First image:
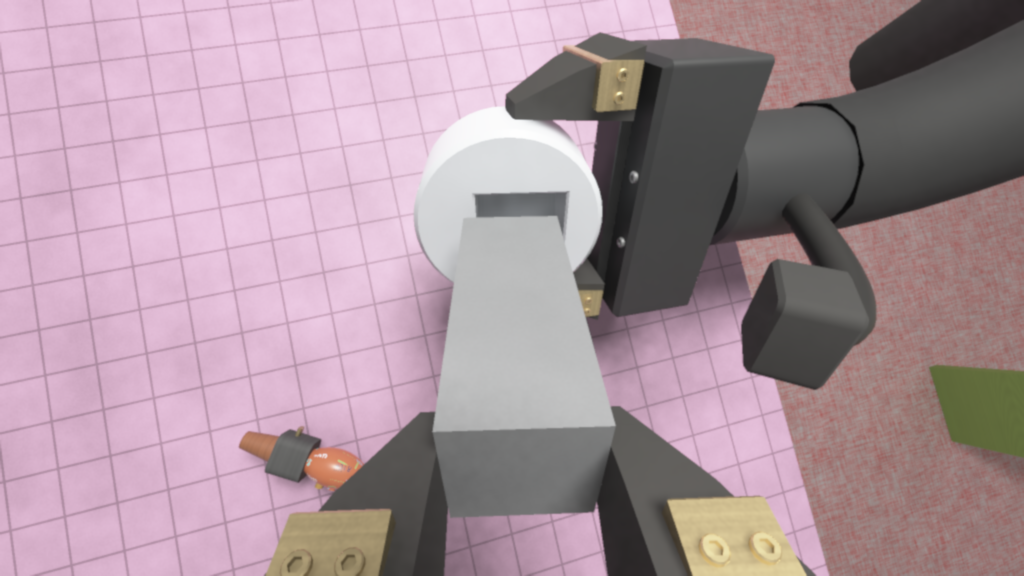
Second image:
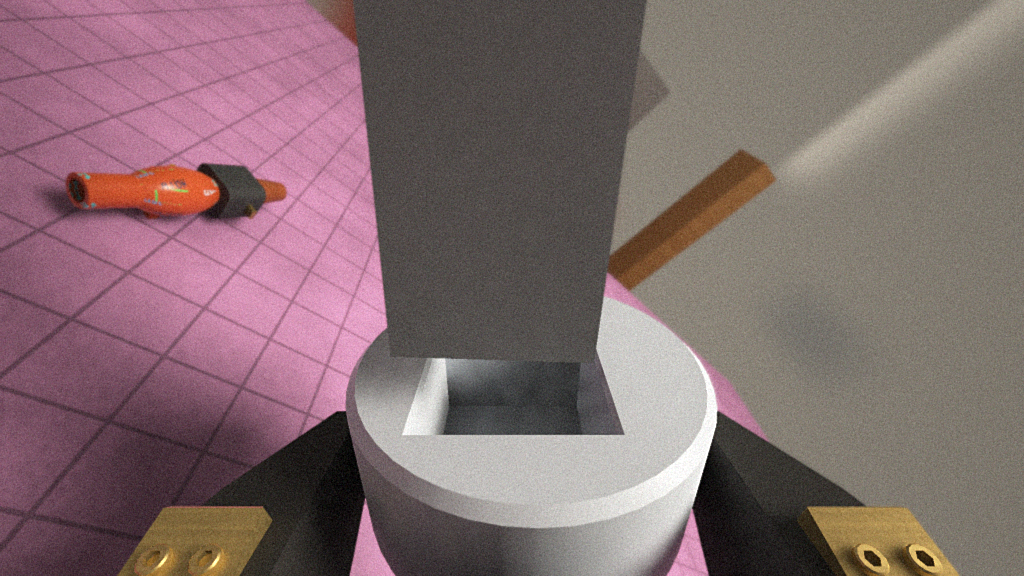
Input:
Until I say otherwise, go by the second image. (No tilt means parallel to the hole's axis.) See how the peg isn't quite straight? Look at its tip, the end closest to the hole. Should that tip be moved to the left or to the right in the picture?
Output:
Right

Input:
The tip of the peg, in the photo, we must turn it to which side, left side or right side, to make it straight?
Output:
right

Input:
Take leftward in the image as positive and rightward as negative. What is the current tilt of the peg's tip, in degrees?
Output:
2°

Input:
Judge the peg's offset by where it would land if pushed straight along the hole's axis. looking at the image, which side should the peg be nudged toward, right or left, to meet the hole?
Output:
right

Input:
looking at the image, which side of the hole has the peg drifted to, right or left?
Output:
left

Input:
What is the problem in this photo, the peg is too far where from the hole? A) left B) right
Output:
A

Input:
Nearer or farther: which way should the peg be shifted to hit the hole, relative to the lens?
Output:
Nearer
